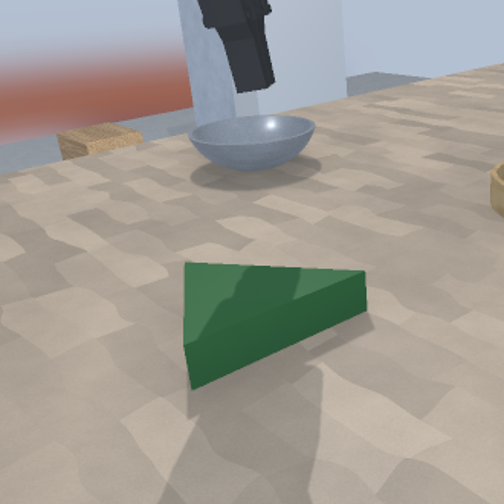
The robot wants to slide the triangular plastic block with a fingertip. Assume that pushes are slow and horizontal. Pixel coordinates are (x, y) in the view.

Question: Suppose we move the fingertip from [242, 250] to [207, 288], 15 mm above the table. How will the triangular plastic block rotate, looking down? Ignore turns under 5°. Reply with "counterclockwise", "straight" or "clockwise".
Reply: counterclockwise
